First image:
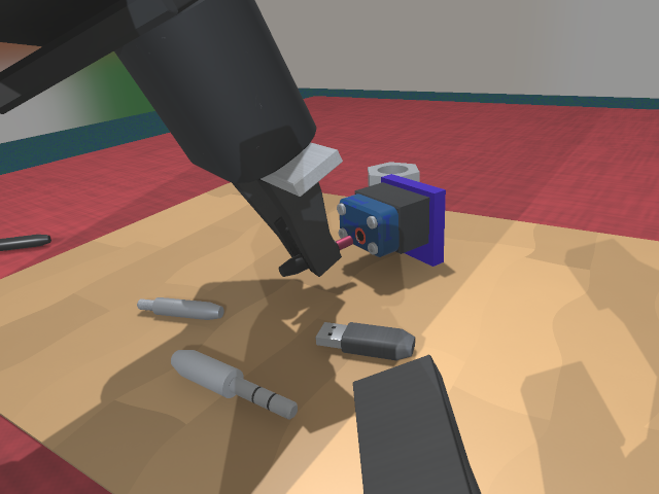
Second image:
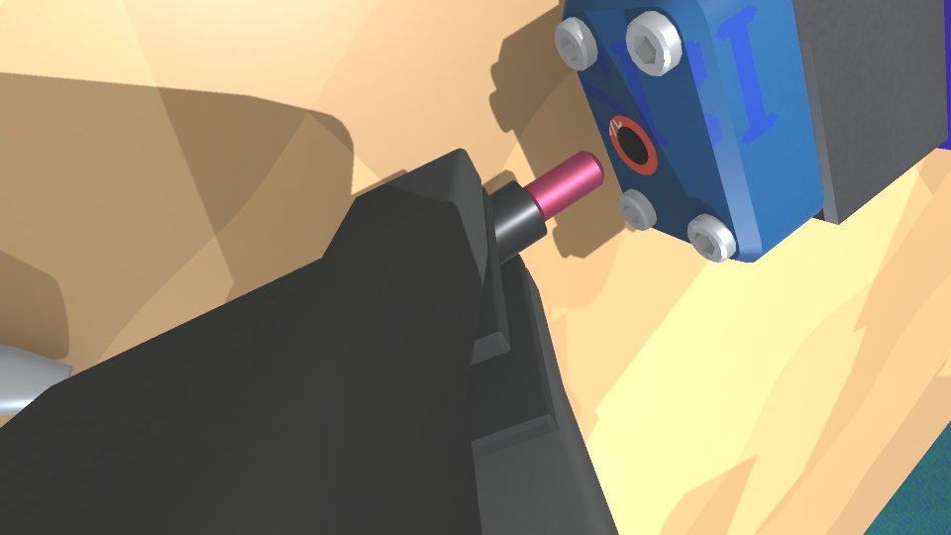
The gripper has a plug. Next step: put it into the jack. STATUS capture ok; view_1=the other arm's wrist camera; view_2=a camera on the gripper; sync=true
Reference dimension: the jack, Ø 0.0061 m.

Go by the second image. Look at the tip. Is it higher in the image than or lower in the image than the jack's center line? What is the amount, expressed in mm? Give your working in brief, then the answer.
Tip at (595, 164), jack at (632, 145)
Gap along the axis ≈ 5.9 mm
Pushed straight in, it lands at (628, 141)
Its miss has a component of 5.5 px up in the image
Scale that way ≈ 7.27 px/mm
Offset = 5.5 / 7.27 = 0.8 mm
Answer: 0.8 mm higher
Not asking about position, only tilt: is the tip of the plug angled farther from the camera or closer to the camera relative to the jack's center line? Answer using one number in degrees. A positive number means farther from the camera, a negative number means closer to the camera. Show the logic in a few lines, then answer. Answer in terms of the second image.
If it were straight, the plug would be seen about 66° from end-on
It's seen about 70° from end-on
Its tail end leans 70 - 66 = 4° farther from the camera, so its tip points closer to the camera
Answer: -4
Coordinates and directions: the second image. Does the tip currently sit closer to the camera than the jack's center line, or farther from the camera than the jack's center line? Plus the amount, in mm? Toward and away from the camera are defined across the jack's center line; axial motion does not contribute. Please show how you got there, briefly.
The second image: tip at (595, 164), jack at (632, 145)
The first image: tip at (351, 239), jack at (360, 235)
Let g be the gap along the axis, d the offset away from the second image's camera, and s the offset downward in the second image
s ≈ -0.8 mm
In the second image it looks 5.3 mm out along the axis: 0.88 g + 0.47 d = 5.3
In the first image it looks 0.2 mm across the axis (down is positive): 1.0 d = 0.2
Solving: g = 5.9 mm, d = 0.2 mm
Answer: 0.2 mm farther
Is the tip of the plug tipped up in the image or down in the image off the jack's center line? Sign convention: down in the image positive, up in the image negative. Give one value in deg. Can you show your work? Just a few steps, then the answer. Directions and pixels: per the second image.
Tip at (595, 164)
10 mm back along its center line: (535, 204)
If it were straight, that would be at (537, 205)
The difference has a component of 3.0 px up in the image
At about 7.46 px/mm, that's 3.0 / 7.46 = 0.4 mm
Its tail end leans asin(0.4 / 10) = 2° that way, so its tip points down in the image
Answer: +2
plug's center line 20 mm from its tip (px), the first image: (321, 253)
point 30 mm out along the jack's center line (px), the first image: (314, 252)
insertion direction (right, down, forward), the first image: [0.82, -0.29, 0.50]
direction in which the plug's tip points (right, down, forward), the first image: [0.81, -0.37, 0.46]
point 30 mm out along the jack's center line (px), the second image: (455, 270)
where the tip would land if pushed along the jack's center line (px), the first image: (359, 236)
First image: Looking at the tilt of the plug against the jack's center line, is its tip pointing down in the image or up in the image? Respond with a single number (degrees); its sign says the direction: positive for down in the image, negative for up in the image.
-4
